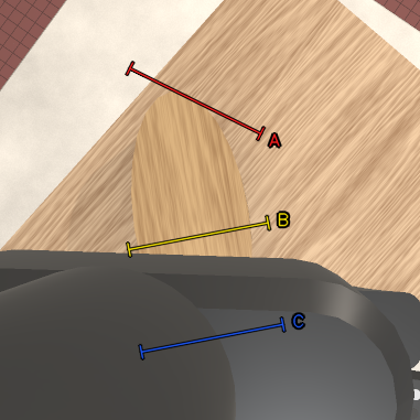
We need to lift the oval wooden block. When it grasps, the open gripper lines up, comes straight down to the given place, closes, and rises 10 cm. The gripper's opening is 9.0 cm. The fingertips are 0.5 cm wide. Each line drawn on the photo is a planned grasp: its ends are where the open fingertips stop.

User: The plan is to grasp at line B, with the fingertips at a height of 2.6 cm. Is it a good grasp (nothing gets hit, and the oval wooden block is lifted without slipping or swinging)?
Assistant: Yes
